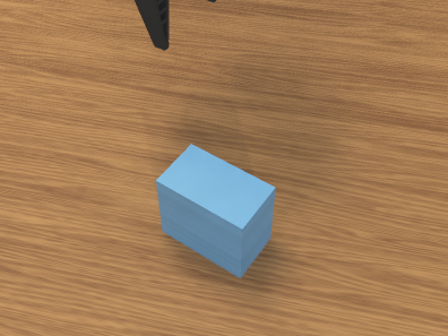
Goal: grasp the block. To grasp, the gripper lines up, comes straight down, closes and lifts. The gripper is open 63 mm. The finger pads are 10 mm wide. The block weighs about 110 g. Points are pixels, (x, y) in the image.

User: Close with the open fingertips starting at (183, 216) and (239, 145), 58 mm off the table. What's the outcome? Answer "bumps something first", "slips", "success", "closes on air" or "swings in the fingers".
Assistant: closes on air
